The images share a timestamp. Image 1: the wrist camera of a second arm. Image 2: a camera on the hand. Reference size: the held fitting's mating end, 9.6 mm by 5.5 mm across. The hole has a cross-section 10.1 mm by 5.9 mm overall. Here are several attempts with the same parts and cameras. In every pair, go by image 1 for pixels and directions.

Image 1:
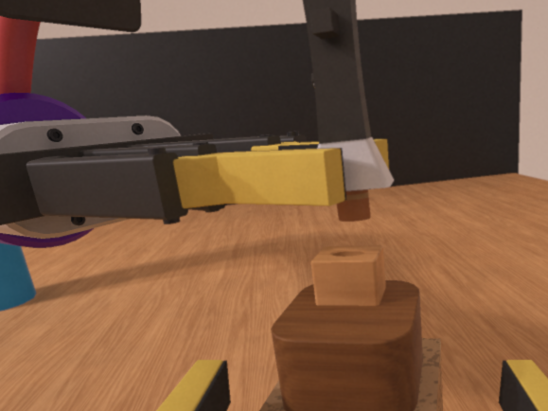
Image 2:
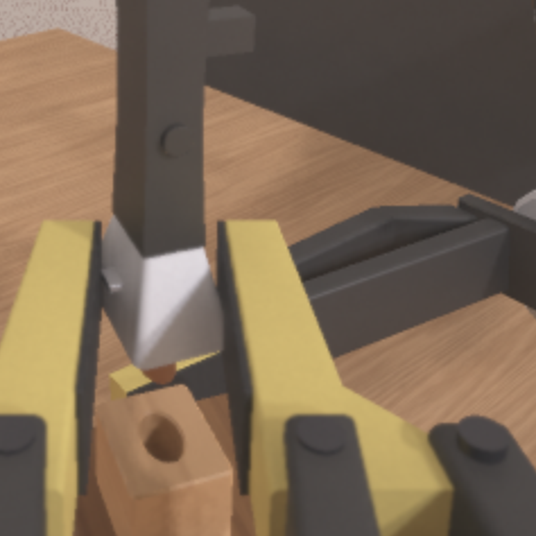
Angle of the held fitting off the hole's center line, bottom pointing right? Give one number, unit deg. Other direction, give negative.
1

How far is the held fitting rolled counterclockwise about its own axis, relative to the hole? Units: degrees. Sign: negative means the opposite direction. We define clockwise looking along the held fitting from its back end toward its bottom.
2

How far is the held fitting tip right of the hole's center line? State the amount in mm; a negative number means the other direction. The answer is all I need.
3

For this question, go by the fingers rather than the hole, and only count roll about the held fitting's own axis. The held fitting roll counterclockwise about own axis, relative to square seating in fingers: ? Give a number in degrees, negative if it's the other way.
21

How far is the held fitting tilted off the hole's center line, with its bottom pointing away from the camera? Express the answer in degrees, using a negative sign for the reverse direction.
0

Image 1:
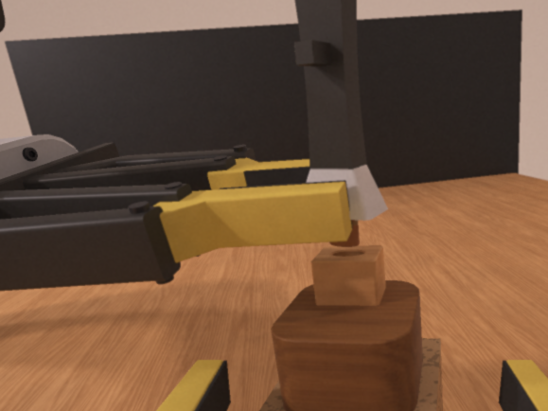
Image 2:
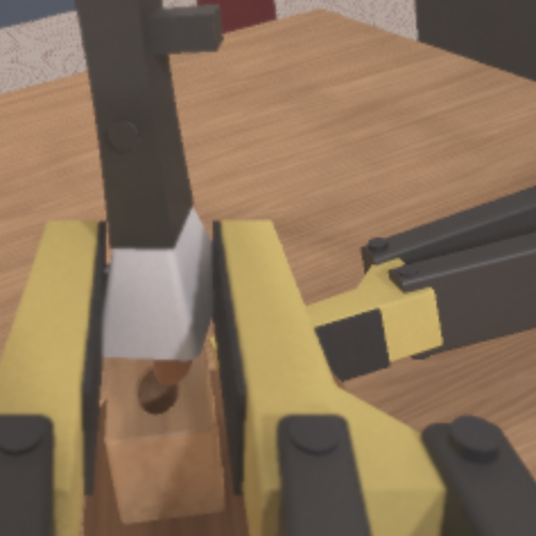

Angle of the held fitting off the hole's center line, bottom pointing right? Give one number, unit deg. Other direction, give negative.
-1

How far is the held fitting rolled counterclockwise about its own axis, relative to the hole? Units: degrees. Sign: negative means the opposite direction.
-14

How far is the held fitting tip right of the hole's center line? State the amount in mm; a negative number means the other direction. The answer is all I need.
-1

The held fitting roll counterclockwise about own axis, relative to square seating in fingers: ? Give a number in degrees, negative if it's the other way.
-14

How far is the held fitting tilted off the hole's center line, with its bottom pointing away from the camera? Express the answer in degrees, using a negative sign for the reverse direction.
2
